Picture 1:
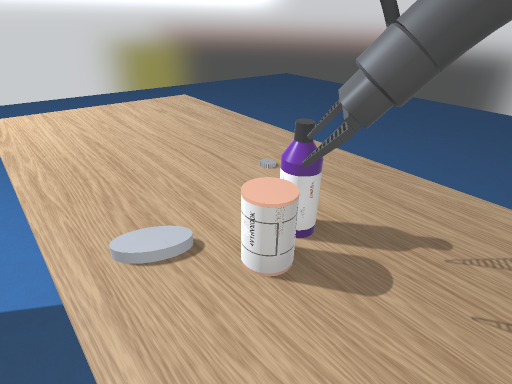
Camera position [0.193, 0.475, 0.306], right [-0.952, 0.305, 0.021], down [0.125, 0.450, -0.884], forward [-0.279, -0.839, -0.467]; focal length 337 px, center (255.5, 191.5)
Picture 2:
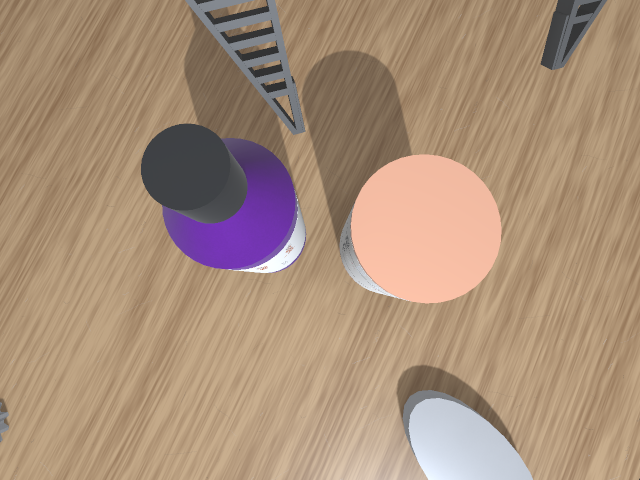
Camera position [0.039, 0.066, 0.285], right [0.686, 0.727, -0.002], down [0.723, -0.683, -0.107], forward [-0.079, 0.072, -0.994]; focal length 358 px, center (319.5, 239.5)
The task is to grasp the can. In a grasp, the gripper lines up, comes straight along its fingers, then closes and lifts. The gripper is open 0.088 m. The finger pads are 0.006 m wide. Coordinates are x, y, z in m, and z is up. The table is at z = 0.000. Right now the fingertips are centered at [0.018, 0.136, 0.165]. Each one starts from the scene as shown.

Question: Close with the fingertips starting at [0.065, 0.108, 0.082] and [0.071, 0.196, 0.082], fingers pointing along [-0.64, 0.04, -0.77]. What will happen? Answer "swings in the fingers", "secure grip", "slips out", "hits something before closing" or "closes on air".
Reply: hits something before closing

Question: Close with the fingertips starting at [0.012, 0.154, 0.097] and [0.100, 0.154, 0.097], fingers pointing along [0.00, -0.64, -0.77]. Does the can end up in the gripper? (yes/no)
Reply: no
